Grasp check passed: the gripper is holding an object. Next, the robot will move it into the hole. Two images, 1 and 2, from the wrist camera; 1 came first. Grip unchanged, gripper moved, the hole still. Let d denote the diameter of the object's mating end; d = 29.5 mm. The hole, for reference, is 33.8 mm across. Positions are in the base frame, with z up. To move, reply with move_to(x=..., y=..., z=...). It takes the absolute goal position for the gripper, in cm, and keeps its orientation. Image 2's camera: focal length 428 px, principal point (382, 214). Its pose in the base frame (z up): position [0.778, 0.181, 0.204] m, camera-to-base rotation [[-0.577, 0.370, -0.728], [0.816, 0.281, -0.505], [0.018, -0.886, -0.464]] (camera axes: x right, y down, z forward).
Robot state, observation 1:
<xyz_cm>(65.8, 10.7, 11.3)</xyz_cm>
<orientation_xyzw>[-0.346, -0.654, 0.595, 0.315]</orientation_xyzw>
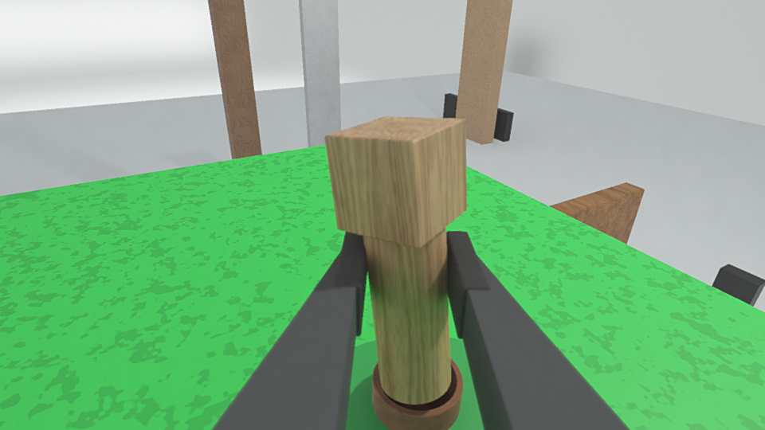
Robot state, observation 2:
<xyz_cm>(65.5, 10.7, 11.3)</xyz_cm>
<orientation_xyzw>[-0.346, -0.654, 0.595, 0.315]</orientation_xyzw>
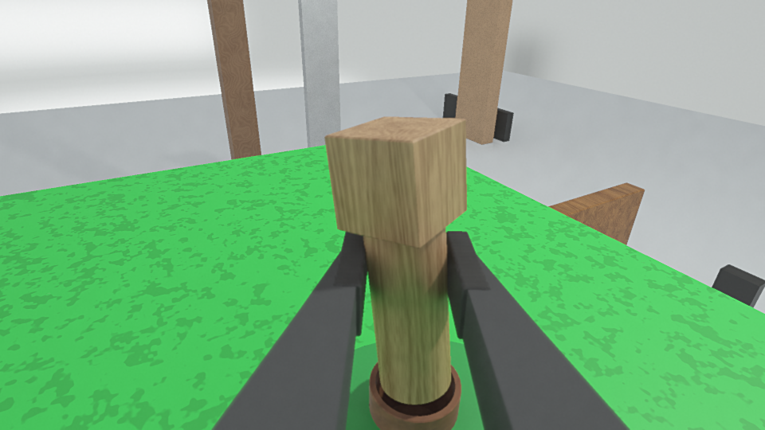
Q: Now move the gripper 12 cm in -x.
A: move_to(x=53.5, y=10.7, z=11.3)
